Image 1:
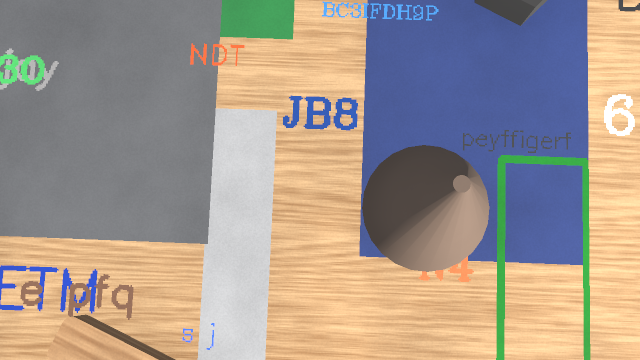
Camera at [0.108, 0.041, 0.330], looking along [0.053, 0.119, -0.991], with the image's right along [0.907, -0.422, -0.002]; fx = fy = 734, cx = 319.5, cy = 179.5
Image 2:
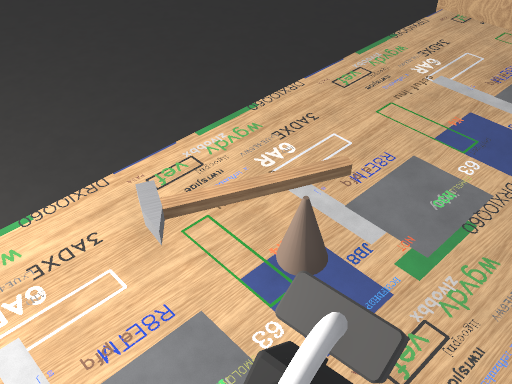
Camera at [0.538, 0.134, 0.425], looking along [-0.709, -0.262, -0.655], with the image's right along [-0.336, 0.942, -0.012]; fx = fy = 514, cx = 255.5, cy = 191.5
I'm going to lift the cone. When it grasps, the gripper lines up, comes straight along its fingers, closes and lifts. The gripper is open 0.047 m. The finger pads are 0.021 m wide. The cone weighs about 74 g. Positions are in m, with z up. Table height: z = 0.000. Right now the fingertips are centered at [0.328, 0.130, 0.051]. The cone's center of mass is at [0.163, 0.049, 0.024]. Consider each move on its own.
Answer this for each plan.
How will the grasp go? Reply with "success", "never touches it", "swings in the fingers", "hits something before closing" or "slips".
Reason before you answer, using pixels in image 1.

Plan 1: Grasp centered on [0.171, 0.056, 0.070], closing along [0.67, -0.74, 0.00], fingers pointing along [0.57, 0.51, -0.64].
Open fingertips: [402, 136] and [524, 187]
Their height above the table: 0.070 m
Way in: clear.
The fingers overlap it by 0.021 m from their tips.
Width at the pads: 0.019 m
Once gripped, the pads press on it about 20° from head-on.
Weight: about 74 g
Center of mass: [433, 202]
The pads can hold that.
Answer: success

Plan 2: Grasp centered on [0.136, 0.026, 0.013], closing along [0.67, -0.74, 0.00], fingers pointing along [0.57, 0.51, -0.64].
Open fingertips: [346, 259] and [447, 302]
Their height above the table: 0.013 m
Way in: clear.
Between the pads: nothing. They close 0.007 m short of it.
Answer: never touches it

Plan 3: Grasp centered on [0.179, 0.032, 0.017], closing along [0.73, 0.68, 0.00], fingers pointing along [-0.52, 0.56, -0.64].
Open fingertips: [462, 275] and [501, 173]
Their height above the table: 0.017 m
Way in: clear.
The fingers overlap it by 0.005 m from their tips.
They meet a corner or a slope.
That's too steep for friction to hold.
Answer: slips

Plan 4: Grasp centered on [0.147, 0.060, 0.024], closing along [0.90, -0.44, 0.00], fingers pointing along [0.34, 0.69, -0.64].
Open fingertips: [330, 192] and [442, 195]
Their height above the table: 0.024 m
Way in: a finger hits the cone at [456, 226].
Answer: hits something before closing

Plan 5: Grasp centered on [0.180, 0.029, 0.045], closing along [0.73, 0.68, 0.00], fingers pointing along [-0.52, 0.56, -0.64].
Open fingertips: [482, 281] and [524, 169]
Their height above the table: 0.045 m
Way in: clear.
Between the pads: nothing. They close 0.007 m short of it.
Answer: never touches it
